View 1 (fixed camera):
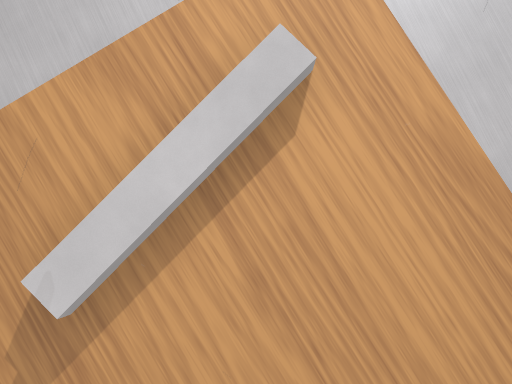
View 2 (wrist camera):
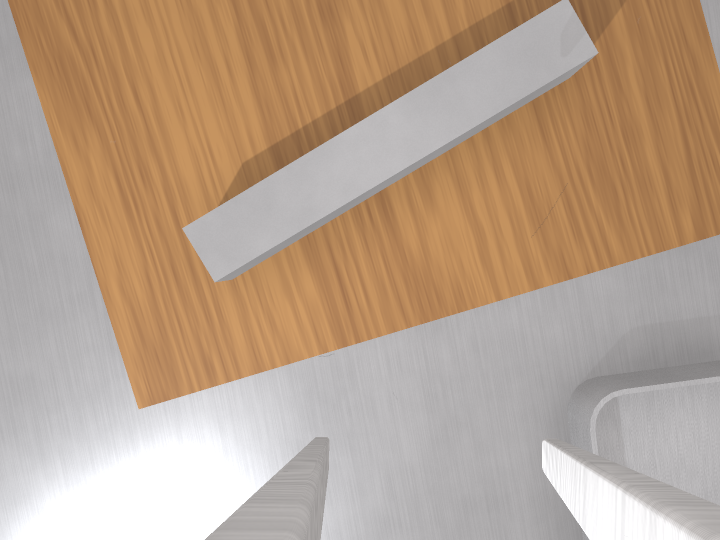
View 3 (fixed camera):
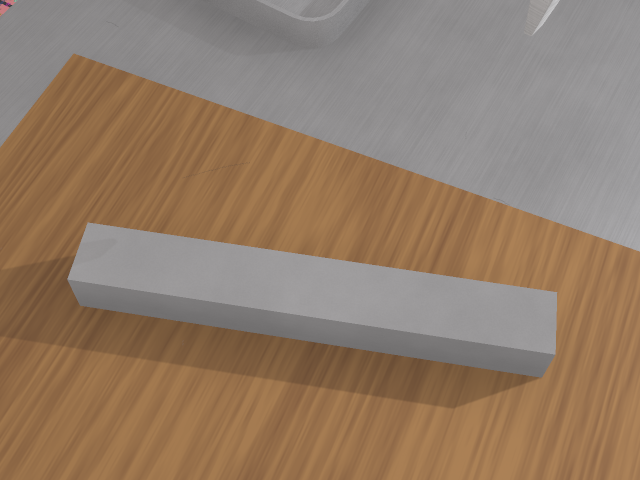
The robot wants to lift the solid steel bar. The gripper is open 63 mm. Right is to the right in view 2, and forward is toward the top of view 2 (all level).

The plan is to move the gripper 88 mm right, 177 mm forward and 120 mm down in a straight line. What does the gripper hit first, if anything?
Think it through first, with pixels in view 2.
Path of the gripper's tip: (435, 453) to (545, 58)
Height above the table: 139 mm to 19 mm
After 210 mm, a finger hits the solid steel bar at (480, 83).
Answer: The solid steel bar
